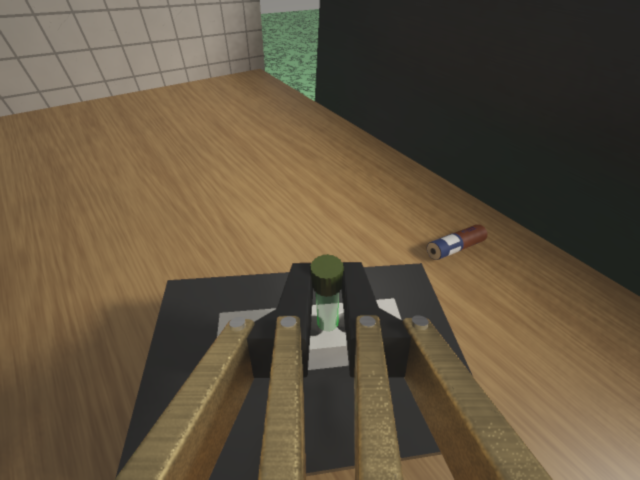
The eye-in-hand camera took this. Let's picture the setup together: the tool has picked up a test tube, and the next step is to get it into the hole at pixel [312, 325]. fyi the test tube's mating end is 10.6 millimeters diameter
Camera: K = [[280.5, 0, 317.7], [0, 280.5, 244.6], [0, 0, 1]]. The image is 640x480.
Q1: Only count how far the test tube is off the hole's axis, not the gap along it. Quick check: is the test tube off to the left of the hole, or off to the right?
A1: It's off to the right.
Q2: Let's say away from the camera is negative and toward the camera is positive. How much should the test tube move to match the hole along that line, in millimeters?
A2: -1.0 mm
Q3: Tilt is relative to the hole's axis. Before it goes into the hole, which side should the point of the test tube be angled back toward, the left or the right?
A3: It should be angled back toward the left.
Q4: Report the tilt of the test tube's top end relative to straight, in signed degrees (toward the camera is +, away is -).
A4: -5°
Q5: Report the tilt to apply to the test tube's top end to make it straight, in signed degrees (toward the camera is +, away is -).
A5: +5°
